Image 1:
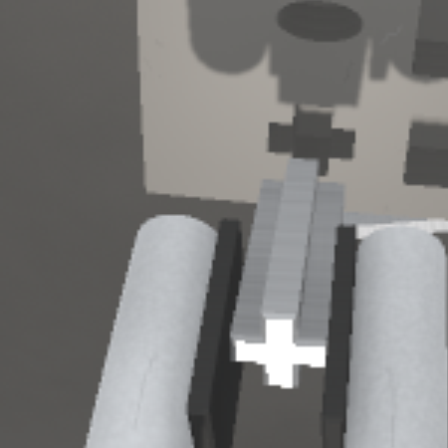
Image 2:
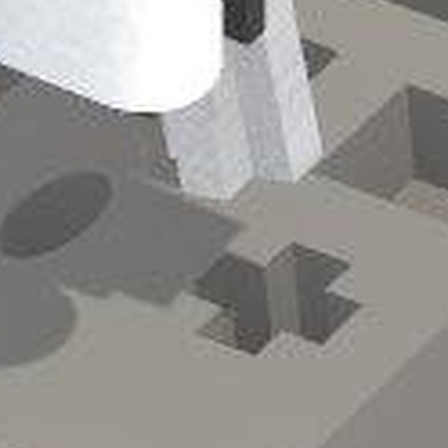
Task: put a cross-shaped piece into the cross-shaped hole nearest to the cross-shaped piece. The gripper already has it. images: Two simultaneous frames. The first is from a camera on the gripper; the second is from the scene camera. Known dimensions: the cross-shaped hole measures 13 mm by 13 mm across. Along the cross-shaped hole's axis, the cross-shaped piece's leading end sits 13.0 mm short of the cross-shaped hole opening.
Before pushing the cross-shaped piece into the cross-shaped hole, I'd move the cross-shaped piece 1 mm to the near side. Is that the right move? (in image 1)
No. That move goes the wrong way. Tilt the cross-shaped piece's tail end 6.3 degrees to the far side, pivoting on its leading end. Roll it 3.4 degrees clockwise, as seen from its tail end. Shift the cross-shaped piece 1 mm to the far side. Then guide it straight in.
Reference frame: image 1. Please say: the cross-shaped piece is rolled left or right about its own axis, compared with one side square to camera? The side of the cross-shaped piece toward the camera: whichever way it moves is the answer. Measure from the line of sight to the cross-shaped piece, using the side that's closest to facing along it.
left
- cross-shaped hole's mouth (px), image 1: [311, 141]
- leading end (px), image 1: [303, 191]
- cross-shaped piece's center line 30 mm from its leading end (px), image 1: [282, 334]
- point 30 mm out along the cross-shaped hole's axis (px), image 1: [292, 284]
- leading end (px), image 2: [247, 161]
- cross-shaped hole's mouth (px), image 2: [273, 298]
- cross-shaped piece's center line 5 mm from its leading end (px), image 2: [235, 107]
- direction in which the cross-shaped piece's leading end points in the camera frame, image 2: [0.12, 0.82, 0.56]
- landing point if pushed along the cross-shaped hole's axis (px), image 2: [260, 293]
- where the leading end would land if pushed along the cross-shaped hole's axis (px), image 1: [311, 135]
